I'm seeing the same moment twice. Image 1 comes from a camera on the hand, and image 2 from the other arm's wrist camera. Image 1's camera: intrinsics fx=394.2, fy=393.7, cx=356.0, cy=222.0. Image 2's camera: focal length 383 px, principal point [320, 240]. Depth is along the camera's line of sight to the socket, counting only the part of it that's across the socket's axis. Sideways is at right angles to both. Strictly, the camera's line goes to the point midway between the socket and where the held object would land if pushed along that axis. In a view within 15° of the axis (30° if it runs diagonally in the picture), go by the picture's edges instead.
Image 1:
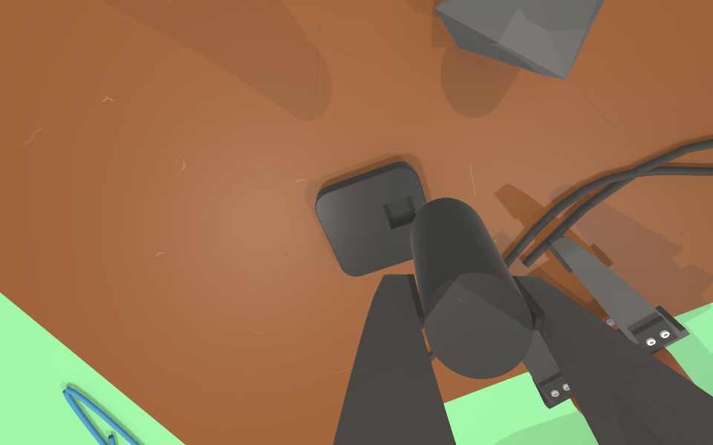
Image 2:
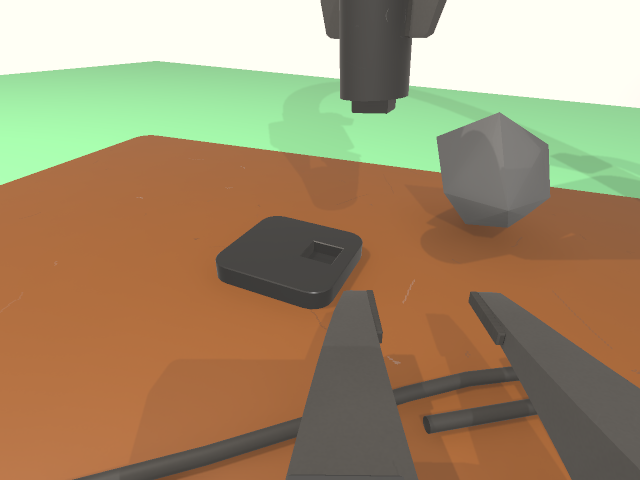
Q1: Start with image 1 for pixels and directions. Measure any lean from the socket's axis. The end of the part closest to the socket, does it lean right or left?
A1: It leans right.

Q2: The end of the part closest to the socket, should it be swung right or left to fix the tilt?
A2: It should be swung left.

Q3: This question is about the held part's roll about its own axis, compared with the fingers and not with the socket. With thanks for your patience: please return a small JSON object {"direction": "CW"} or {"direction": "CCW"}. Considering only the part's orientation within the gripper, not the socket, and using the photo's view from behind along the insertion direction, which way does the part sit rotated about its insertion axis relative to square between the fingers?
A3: {"direction": "CCW"}

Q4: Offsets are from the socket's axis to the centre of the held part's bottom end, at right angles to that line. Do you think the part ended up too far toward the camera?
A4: Yes

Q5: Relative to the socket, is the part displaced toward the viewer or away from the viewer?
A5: Toward the viewer

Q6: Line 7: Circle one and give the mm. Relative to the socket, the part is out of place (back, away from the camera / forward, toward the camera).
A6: Forward, toward the camera, 18.1 mm

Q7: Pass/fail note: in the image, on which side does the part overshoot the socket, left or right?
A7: Right
